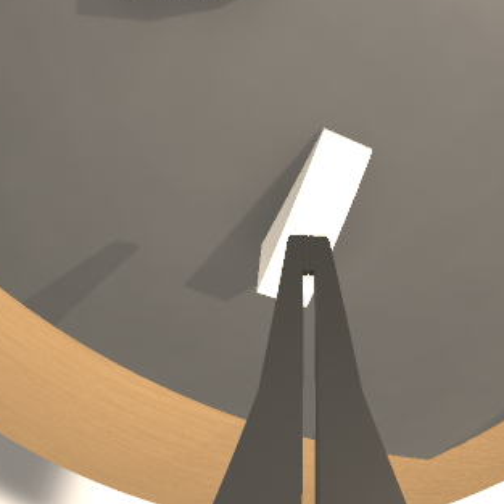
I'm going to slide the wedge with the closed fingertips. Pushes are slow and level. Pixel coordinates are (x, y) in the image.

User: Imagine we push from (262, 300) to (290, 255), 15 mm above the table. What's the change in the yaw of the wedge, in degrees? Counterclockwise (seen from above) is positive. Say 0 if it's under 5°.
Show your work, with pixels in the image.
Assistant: In the image, it goes mostly up.
The center of mass is at (304, 231).
The push's line passes through the center of mass.
Pushing up, through the center of mass, slides it with almost no turn.
Answer: 0
